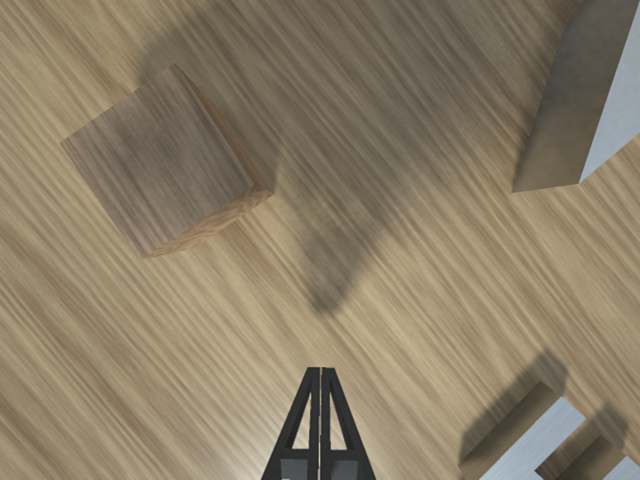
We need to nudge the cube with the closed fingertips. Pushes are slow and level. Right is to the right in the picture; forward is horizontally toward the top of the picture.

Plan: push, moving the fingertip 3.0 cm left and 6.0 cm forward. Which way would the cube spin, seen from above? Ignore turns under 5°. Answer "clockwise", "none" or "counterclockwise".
counterclockwise
